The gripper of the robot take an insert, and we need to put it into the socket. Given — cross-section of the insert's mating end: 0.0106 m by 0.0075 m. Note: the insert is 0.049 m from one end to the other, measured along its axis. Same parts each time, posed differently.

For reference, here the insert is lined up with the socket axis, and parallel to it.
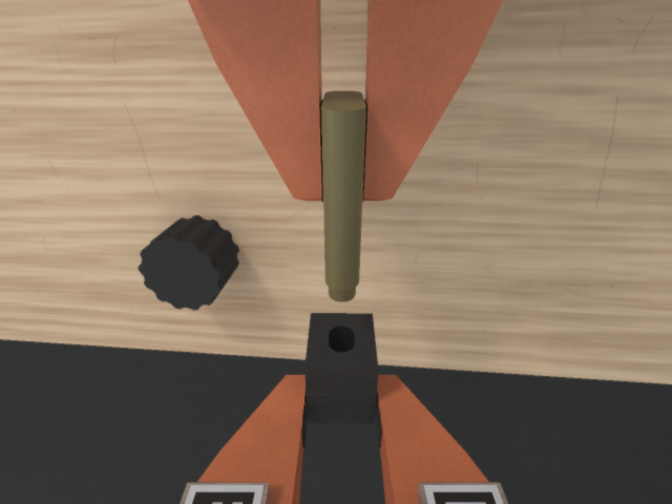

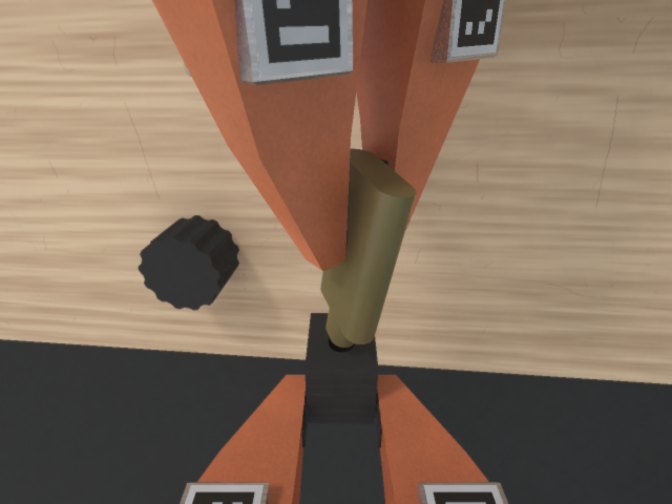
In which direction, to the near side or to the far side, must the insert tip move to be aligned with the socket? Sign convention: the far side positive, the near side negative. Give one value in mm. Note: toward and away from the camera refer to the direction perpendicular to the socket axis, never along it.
3.7
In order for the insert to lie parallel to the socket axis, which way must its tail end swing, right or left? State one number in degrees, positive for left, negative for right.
8.4
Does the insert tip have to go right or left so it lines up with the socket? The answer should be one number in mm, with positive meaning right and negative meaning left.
0.2
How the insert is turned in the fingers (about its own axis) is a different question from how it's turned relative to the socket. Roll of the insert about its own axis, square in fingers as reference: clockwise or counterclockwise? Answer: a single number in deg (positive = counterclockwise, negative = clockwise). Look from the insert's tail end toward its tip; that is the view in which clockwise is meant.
-17.4
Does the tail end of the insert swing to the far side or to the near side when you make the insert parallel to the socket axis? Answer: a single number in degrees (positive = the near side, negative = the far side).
-3.1
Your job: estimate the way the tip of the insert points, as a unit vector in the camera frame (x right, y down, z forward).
[-0.14, 0.82, 0.56]

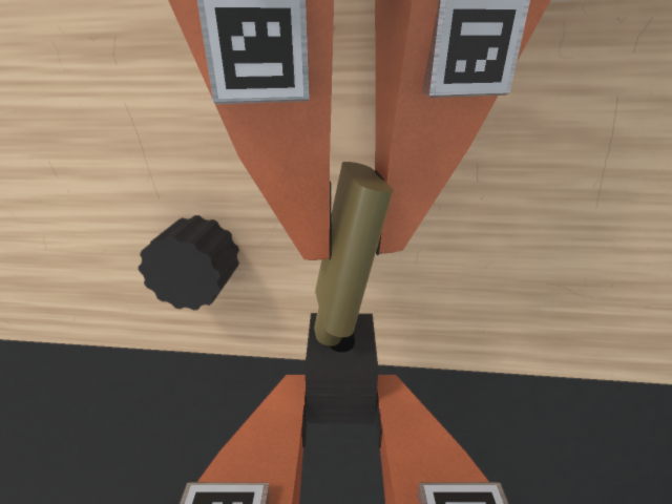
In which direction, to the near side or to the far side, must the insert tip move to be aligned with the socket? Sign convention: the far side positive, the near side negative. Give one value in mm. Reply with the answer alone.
-0.8
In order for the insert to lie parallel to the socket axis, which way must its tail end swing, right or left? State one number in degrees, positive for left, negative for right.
11.7
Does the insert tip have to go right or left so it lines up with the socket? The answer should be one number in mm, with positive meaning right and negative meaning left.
4.3
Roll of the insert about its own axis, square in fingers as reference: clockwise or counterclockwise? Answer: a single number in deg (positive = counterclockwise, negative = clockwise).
0.3
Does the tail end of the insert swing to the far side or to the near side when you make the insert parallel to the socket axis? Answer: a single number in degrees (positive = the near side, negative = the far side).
5.2
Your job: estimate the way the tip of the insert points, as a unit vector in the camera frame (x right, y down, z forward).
[-0.20, 0.88, 0.42]

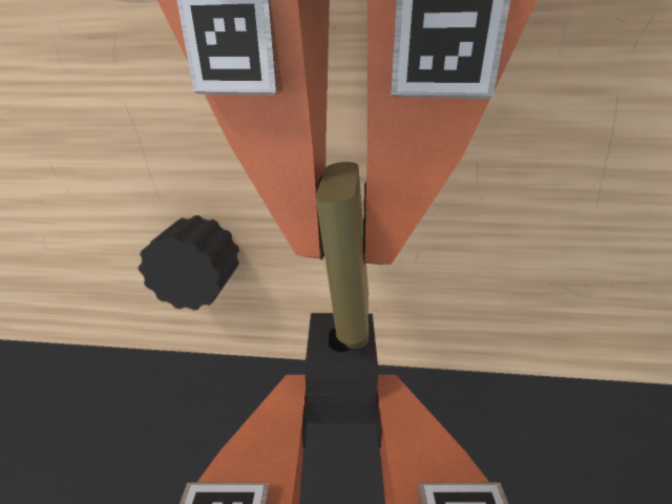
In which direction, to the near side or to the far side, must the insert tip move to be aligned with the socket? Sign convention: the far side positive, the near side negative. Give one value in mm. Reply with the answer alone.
-0.3
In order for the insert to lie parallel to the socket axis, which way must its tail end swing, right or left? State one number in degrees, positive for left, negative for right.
-6.2
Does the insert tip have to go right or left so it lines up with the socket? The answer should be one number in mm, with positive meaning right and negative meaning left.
-4.3
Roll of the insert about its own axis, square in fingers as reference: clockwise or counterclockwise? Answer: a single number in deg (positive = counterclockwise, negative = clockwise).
6.7
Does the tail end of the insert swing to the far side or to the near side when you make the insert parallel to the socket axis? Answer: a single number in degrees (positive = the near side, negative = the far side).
-0.9
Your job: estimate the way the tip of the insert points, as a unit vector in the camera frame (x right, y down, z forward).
[0.11, 0.85, 0.52]

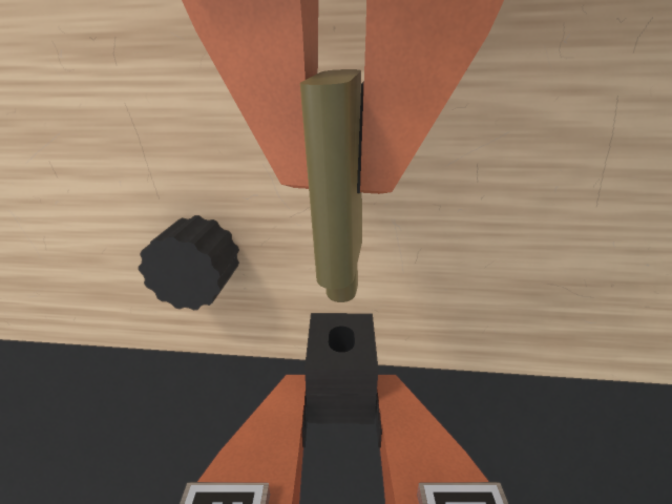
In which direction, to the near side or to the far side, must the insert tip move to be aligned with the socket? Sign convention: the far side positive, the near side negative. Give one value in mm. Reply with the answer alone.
6.5
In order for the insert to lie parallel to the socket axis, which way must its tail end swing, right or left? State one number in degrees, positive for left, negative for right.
-2.3
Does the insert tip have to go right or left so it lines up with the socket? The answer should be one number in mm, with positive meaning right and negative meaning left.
-0.1
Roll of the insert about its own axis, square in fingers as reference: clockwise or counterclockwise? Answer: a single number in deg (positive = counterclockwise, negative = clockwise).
0.0
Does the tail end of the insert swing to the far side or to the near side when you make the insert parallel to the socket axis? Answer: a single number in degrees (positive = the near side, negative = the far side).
0.2
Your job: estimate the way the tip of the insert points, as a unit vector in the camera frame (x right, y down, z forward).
[0.04, 0.86, 0.51]

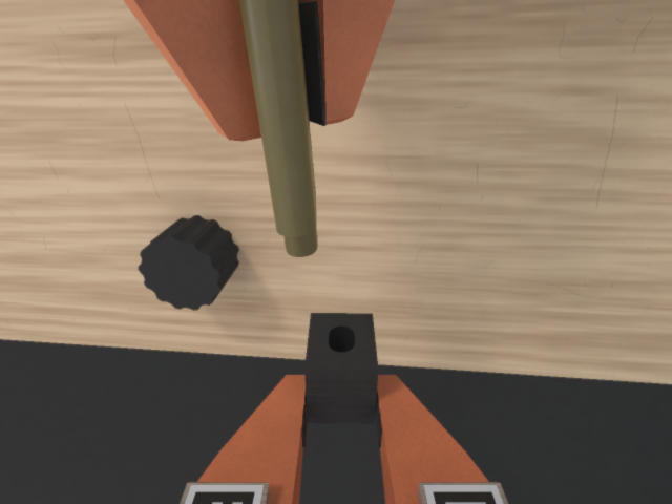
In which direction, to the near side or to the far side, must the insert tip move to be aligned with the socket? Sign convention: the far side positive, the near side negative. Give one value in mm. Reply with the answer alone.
5.2
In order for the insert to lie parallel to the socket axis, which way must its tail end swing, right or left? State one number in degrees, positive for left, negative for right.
-3.3
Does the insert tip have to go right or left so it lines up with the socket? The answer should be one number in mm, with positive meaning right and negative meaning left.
9.8
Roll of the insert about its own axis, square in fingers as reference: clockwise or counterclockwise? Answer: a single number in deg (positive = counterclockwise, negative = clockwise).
-27.7
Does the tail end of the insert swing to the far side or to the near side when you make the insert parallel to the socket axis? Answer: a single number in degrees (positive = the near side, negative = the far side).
-0.4
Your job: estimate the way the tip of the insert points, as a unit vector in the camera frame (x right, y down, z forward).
[0.06, 0.85, 0.52]

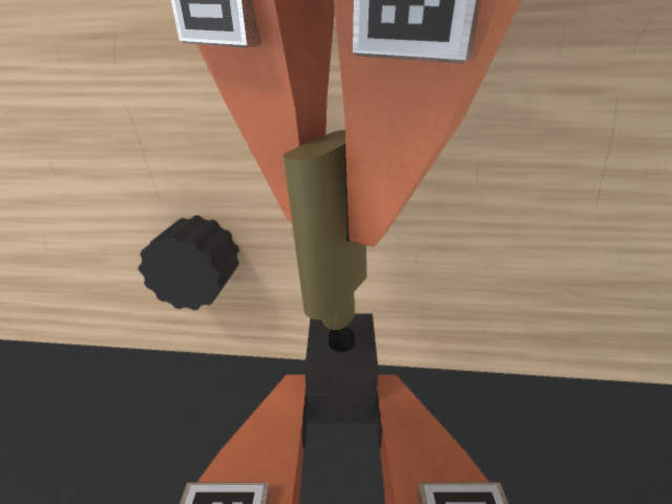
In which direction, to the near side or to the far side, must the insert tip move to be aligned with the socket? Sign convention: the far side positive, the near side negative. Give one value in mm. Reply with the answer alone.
1.4
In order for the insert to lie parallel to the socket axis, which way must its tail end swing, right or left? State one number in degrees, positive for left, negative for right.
-3.4
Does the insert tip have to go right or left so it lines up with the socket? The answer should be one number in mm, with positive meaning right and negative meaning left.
0.7
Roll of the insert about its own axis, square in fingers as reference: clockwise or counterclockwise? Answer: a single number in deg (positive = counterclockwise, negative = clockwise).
-1.8
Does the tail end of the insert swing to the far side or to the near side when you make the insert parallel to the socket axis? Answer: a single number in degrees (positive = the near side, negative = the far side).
0.2
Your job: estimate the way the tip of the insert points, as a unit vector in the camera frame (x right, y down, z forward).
[0.06, 0.86, 0.51]

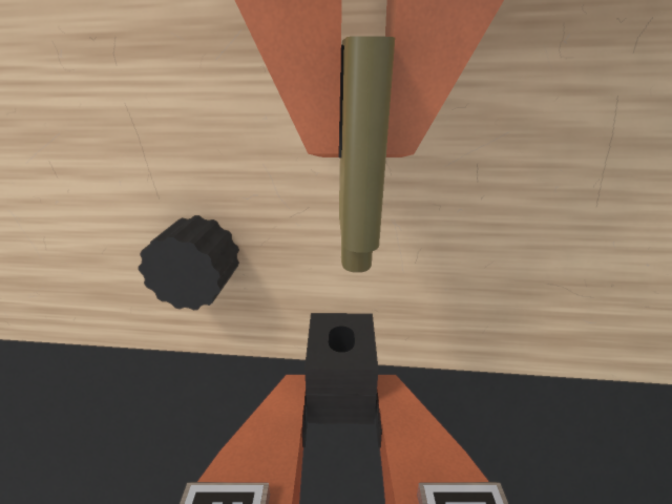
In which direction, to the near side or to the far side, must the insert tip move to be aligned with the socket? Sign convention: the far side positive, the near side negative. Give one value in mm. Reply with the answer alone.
2.6
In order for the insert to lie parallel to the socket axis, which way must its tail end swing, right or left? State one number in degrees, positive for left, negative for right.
0.7
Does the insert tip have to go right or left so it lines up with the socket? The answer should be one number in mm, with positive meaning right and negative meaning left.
-3.5
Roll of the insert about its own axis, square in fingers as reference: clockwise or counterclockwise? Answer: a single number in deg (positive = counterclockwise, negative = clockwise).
0.0
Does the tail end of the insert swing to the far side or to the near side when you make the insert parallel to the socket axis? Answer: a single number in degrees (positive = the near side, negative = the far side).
3.5
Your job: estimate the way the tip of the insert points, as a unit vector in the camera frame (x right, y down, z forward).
[-0.01, 0.89, 0.46]
